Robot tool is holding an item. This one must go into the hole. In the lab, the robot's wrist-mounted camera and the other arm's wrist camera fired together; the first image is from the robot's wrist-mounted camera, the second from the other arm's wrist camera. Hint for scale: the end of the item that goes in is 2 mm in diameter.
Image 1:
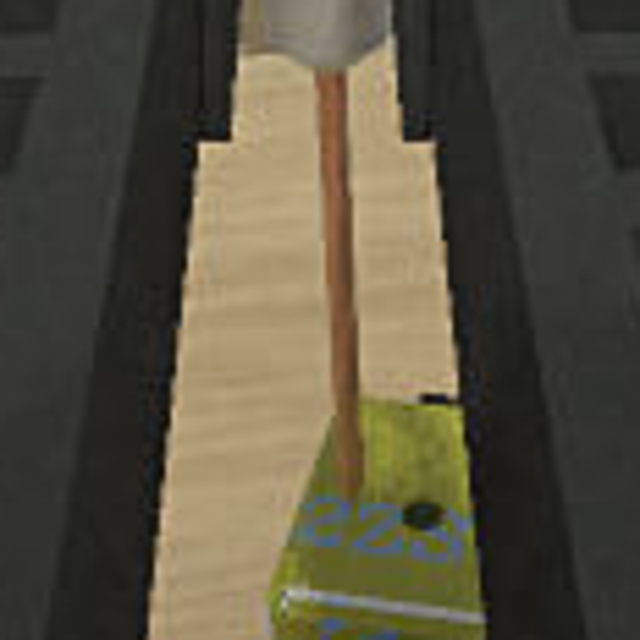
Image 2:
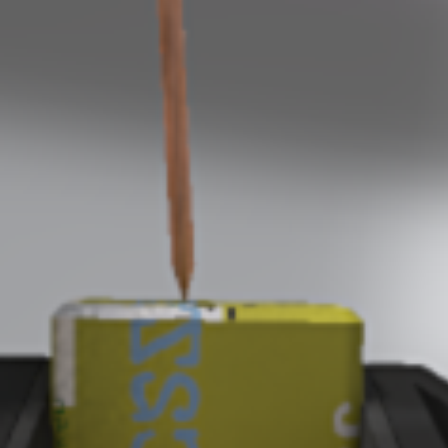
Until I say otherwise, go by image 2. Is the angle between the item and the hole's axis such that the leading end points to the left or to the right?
Right

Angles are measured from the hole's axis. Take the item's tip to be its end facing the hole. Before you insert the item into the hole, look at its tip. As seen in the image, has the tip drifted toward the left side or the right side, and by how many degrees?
The right side, 3.3 degrees

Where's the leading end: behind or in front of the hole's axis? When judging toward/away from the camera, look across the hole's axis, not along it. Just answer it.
Behind

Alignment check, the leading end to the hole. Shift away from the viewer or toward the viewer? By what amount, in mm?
Toward, 4.9 mm
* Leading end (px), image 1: (352, 507)
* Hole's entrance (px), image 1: (422, 512)
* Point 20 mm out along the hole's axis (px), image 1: (423, 278)
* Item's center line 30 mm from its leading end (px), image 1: (334, 158)
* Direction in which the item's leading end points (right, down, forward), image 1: [0.02, 0.88, 0.47]
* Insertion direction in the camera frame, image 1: [-0.01, 0.91, 0.42]
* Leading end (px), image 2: (184, 299)
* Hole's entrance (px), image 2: (193, 303)
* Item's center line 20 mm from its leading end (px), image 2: (172, 50)
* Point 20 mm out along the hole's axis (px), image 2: (195, 43)
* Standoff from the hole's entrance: 0.2 mm
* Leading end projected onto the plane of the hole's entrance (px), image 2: (184, 301)
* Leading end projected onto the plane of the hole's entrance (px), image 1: (352, 509)

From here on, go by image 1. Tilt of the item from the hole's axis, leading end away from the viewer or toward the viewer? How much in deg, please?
Away, 3.0 degrees

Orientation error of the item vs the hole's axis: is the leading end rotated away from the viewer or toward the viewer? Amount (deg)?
Away, 3.0 degrees
